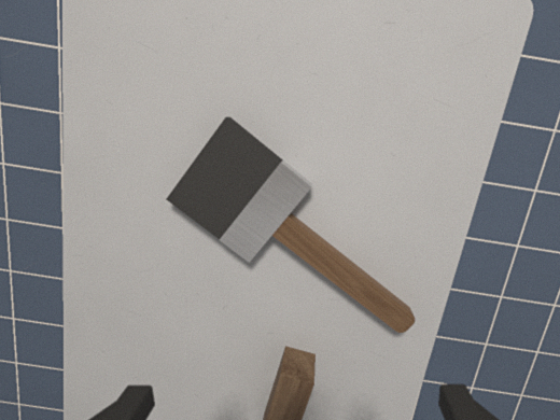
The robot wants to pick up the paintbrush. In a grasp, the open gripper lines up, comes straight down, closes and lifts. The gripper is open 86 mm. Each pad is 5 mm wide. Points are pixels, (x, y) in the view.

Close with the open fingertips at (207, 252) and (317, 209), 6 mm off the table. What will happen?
It's held firmly, and lifts cleanly.
